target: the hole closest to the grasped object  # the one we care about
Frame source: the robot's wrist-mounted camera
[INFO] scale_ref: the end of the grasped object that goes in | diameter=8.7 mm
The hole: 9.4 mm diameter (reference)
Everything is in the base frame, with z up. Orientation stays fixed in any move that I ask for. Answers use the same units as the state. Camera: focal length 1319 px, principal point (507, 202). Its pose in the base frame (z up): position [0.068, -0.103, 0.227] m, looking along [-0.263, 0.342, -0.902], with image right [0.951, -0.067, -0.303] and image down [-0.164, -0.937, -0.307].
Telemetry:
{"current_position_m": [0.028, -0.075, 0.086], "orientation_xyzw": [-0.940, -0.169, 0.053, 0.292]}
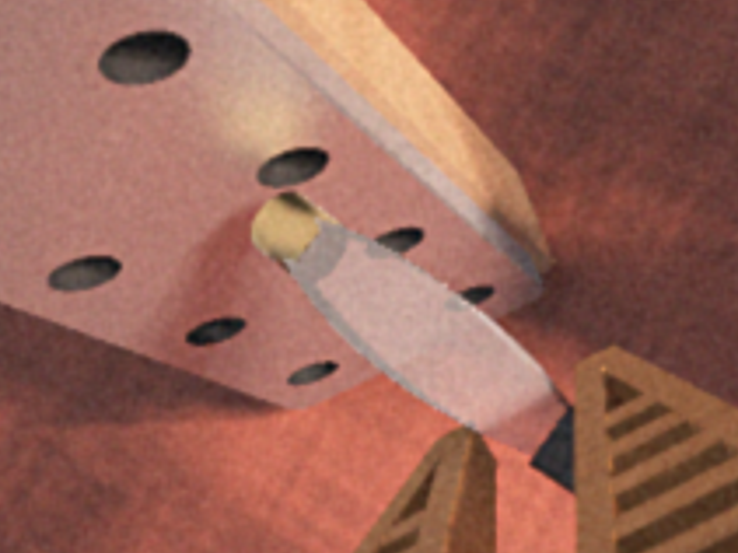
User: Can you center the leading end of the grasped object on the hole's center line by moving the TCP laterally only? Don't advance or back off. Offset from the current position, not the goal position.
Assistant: [0.004, 0.001, 0.001]
